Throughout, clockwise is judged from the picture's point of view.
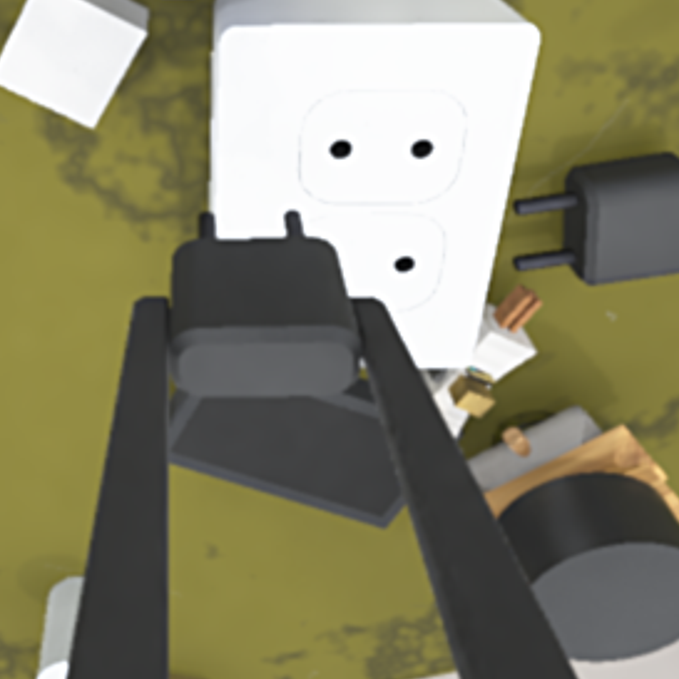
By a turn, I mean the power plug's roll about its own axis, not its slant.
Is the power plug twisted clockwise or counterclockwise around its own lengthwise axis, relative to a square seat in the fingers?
Counterclockwise
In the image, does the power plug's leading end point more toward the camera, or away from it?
Away
